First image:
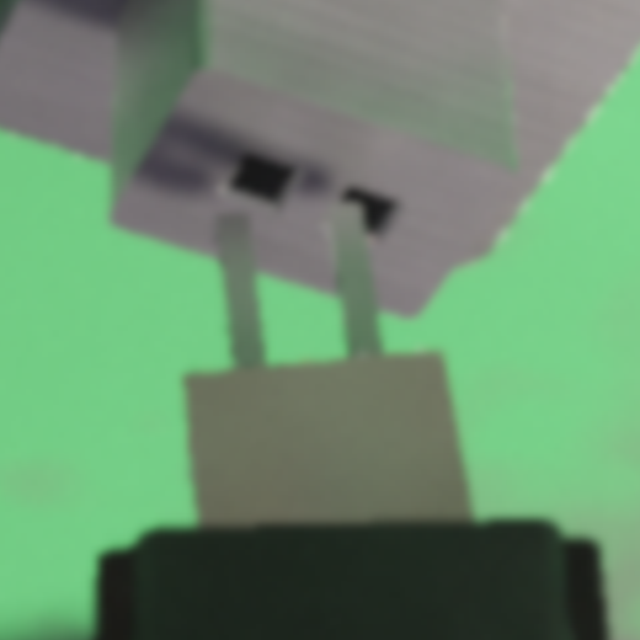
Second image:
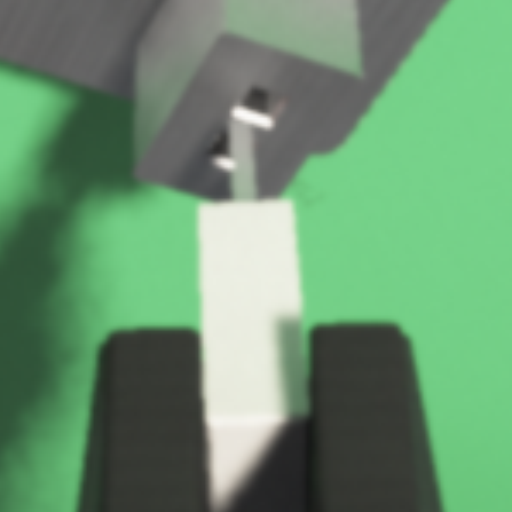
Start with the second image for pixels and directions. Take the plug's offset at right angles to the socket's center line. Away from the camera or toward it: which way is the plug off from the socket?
away

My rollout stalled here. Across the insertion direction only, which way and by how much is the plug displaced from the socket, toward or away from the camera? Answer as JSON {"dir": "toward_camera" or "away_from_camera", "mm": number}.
{"dir": "away_from_camera", "mm": 1.1}

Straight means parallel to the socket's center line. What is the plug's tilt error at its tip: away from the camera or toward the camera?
The tip is off by 5° away from the camera.

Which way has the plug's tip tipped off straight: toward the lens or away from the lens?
Away from the lens, by 5°.

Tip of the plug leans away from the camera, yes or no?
Yes

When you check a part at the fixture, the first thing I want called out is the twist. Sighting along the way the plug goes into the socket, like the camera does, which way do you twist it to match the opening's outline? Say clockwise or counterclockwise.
clockwise
